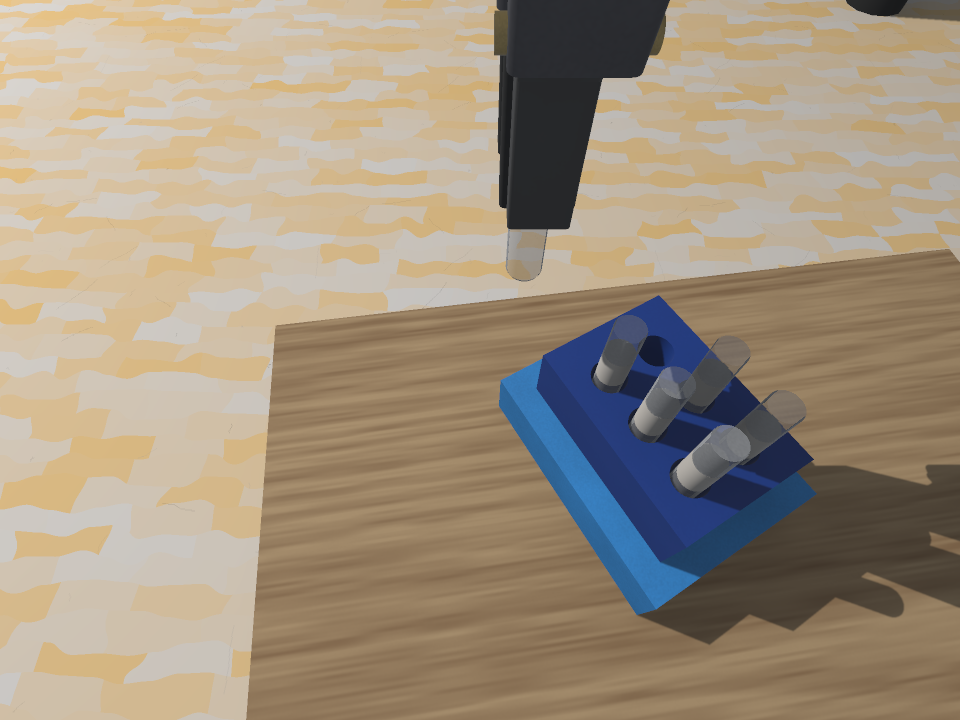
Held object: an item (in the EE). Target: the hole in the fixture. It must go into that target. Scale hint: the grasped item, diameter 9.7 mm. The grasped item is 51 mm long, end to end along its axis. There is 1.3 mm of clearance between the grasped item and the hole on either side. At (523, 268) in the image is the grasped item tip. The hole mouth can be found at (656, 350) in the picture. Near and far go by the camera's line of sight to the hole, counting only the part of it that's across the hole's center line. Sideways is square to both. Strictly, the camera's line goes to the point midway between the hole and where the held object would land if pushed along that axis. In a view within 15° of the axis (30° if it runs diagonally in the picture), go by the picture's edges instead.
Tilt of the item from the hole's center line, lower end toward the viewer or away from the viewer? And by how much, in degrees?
toward, 1°
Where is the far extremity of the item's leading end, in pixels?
(528, 257)
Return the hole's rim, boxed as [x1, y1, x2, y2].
[637, 335, 674, 366]
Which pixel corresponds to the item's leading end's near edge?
(518, 280)
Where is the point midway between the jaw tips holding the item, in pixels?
(534, 171)
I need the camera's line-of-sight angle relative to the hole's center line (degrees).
36°
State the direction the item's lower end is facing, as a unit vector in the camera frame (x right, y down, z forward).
[0.00, 0.51, 0.86]
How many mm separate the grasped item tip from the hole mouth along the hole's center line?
41.4 mm
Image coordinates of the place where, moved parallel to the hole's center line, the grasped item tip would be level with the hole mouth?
(515, 348)
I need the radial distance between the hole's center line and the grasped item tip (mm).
47.5 mm
